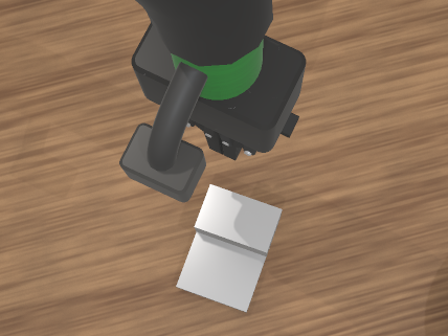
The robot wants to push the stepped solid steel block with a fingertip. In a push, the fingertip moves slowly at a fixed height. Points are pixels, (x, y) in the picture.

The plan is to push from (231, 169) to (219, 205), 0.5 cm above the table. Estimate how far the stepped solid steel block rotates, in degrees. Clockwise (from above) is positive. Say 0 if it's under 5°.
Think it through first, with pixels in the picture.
In the picture, it goes mostly down.
The center of mass is at (233, 235).
The push's line passes left of the center of mass.
Pushing down, left of the center of mass, turns it counterclockwise.
Answer: -7
